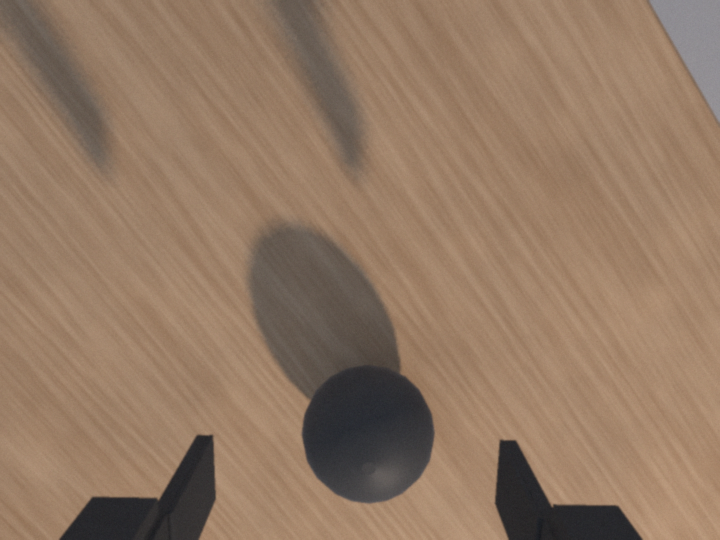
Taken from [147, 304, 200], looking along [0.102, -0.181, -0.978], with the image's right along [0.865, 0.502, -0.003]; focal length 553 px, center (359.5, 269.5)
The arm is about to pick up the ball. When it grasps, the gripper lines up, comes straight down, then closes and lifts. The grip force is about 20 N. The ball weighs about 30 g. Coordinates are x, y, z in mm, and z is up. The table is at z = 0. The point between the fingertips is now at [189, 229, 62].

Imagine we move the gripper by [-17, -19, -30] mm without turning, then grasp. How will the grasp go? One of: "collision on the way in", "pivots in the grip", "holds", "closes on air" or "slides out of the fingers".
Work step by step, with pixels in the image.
Open fingertips: [167, 438] and [400, 442]
Their height above the table: 32 mm
Way in: a finger hits the ball at [404, 461].
Answer: collision on the way in

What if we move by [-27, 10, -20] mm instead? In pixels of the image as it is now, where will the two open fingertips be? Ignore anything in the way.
[166, 365] and [423, 369]

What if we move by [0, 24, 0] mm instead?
[255, 397] and [545, 402]

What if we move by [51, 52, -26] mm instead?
[456, 367] and [703, 372]

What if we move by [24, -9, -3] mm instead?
[277, 522] and [546, 526]

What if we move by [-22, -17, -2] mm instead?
[121, 474] and [397, 479]
